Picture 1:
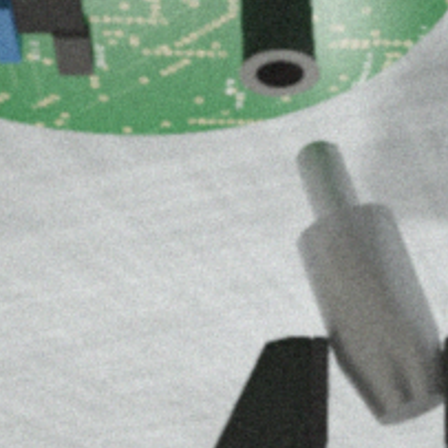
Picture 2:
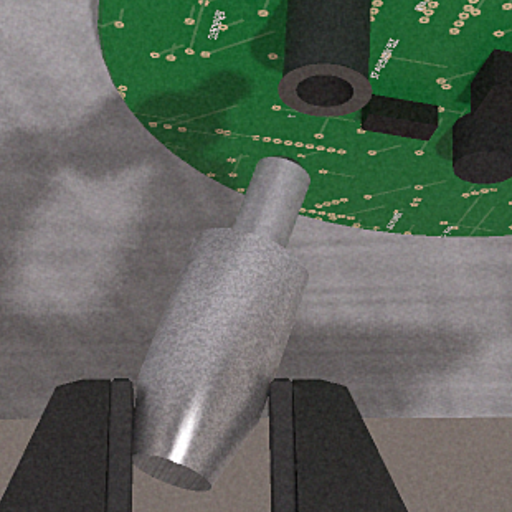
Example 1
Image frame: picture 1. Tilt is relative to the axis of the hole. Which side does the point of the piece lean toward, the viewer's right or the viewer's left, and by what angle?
The viewer's left, 15°
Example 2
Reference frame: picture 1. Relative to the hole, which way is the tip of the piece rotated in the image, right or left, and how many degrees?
Left, 15 degrees
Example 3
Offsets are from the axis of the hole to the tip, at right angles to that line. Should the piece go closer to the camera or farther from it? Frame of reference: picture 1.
Closer
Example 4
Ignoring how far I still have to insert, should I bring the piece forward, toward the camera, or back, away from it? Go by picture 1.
I should bring it forward.
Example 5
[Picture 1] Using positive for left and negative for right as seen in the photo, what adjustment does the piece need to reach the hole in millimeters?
+3.5 mm
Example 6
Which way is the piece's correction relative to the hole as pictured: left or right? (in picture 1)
Left
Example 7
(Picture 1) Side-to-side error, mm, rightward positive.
3.5 mm
